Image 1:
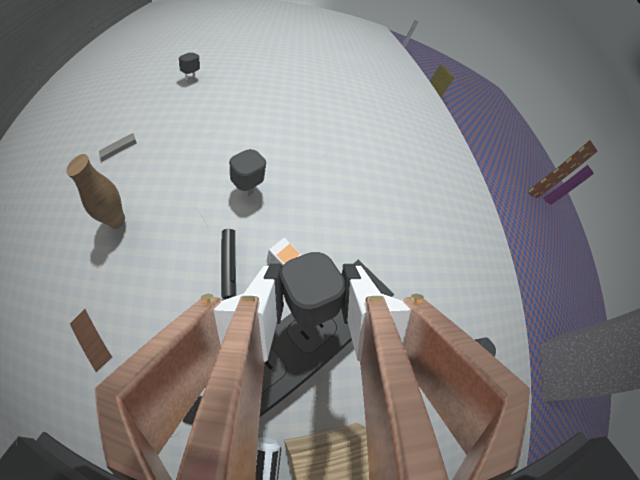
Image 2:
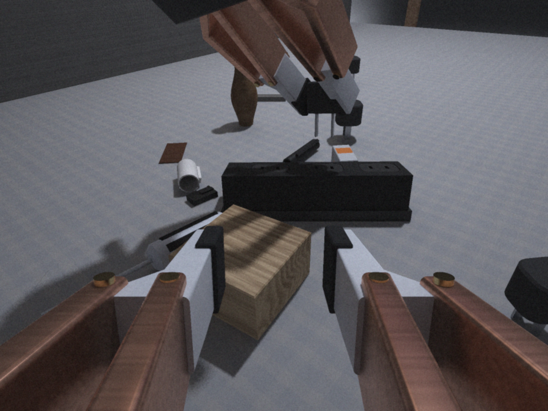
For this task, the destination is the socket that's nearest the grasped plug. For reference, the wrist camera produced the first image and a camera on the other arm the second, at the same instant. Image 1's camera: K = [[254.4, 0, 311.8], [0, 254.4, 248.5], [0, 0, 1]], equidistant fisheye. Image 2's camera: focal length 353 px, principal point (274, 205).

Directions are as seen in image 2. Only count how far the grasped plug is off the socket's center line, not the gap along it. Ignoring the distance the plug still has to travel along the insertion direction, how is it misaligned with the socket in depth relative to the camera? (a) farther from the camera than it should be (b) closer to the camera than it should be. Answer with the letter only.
a

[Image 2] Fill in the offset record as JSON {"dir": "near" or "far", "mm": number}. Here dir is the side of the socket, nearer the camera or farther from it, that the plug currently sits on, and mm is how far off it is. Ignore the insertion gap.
{"dir": "far", "mm": 3.0}

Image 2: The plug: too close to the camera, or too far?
Too far

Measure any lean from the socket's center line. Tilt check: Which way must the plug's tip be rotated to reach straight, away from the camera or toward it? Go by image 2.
The tip must be rotated 9° away from the camera.

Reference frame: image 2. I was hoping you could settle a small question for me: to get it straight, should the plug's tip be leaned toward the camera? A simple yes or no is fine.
No

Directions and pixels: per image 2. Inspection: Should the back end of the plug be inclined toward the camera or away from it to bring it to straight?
The back end should be inclined 9° toward the camera.
